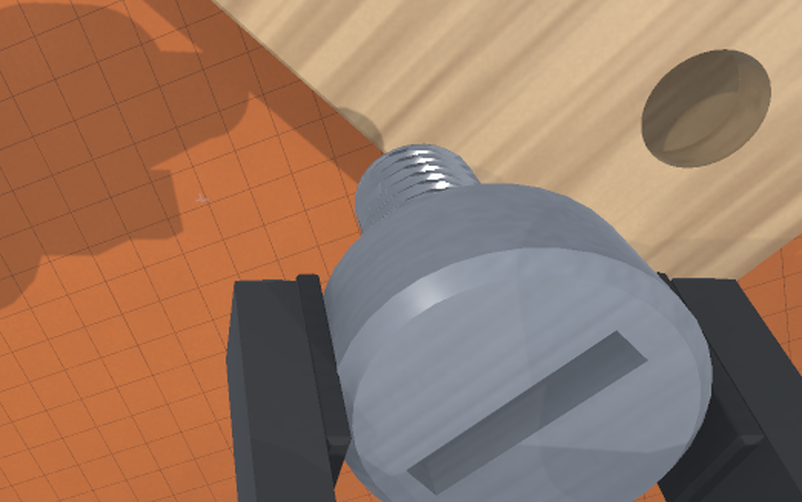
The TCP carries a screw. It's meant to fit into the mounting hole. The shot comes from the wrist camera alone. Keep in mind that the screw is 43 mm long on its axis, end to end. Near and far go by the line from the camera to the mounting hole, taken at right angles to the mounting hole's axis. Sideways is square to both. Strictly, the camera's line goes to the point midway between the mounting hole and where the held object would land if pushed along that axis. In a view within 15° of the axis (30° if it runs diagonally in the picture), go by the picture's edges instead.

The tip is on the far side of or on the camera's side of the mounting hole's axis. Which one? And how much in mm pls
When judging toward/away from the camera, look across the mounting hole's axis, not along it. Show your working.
Tip at (414, 197), mounting hole at (705, 110)
Gap along the axis ≈ 12.5 mm
Pushed straight in, it lands at (388, 160)
Its miss has a component of 191.0 px towards the camera
Scale that way ≈ 6.15 px/mm
Offset = 191.0 / 6.15 = 31.1 mm
Answer: Camera's side, 31.1 mm
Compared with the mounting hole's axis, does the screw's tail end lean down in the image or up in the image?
Down
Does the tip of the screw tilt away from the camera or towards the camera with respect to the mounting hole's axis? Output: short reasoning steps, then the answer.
Tip at (414, 197)
30 mm back along its center line: (476, 326)
If it were straight, that would be at (506, 327)
The difference has a component of 20.3 px towards the camera
At about 8.81 px/mm, that's 20.3 / 8.81 = 2.3 mm
Its tail end leans asin(2.3 / 30) = 4° that way, so its tip points away from the camera
Answer: Away
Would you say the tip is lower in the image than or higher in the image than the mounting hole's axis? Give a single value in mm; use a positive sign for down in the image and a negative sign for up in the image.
31.7
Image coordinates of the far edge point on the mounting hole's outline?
(744, 144)
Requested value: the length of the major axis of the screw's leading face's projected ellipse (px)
115 px
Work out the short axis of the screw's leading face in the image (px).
98 px
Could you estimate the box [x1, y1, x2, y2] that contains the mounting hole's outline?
[641, 49, 770, 167]
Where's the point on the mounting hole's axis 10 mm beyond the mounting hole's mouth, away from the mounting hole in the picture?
(753, 135)
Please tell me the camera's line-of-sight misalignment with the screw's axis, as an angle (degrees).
28 deg
